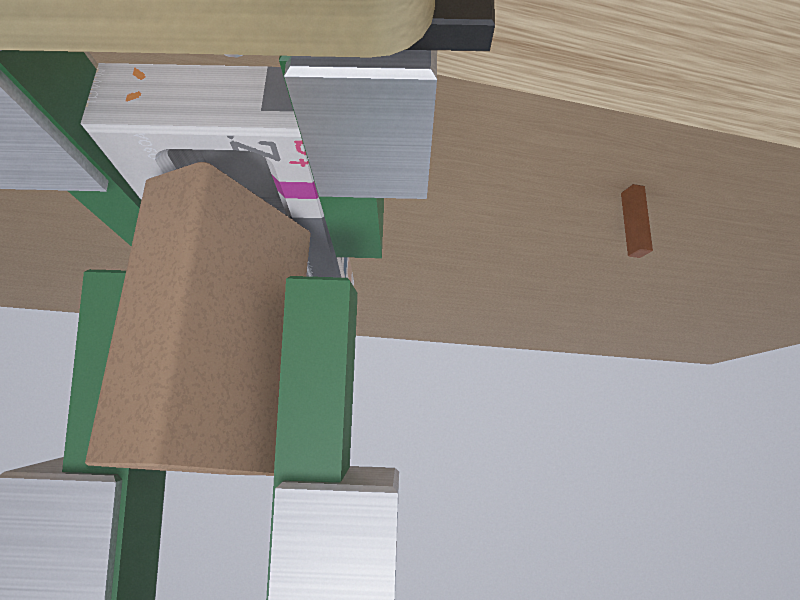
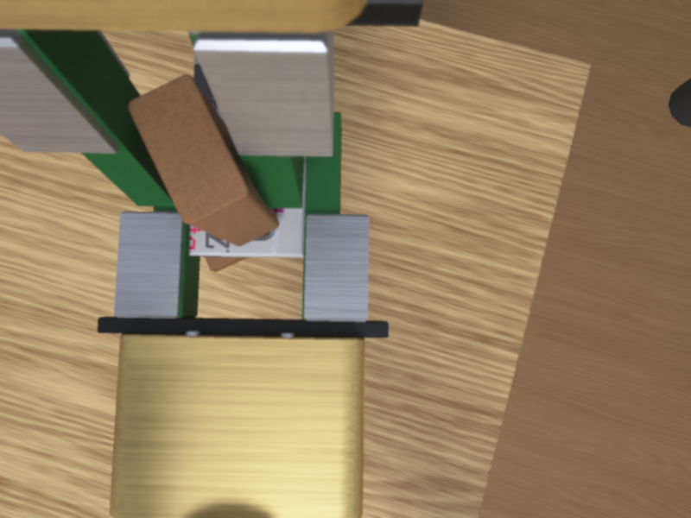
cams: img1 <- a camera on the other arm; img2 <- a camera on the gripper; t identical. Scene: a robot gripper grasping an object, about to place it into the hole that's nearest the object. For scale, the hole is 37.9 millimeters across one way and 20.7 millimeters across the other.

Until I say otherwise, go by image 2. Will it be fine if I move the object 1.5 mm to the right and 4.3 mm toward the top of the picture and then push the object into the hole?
No. Swing the object's back end 3° toward the bottom of the picture, pivoting on its tip. Turn it 28° clockwise, as seen from its back end. Then make that move, and guide it straight in.
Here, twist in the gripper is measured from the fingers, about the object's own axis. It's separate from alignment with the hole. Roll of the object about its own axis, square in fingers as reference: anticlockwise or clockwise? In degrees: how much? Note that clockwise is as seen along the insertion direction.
28° anticlockwise
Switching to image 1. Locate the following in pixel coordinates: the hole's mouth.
[236, 205]
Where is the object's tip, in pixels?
[235, 208]
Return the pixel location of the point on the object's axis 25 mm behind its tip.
[219, 313]
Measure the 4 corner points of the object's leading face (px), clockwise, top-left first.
[141, 179], [204, 158], [314, 233], [257, 245]
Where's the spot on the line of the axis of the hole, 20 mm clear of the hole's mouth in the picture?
[223, 282]
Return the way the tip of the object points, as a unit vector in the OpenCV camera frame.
[0.04, -0.94, 0.33]
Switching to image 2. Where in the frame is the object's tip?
[238, 194]
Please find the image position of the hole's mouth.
[244, 185]
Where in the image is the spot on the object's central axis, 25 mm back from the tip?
[220, 178]
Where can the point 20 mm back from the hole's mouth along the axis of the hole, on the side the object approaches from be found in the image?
[231, 174]
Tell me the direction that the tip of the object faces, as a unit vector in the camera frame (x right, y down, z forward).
[0.00, 0.08, 1.00]
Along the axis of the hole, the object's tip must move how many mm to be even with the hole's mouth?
3.6 mm
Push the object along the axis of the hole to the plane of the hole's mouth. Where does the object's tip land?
[240, 196]
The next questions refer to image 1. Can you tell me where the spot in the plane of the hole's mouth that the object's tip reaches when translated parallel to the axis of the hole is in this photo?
[237, 195]
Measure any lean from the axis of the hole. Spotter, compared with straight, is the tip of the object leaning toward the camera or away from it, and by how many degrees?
Toward the camera, 3°
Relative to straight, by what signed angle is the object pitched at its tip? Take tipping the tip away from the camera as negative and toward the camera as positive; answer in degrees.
+3°
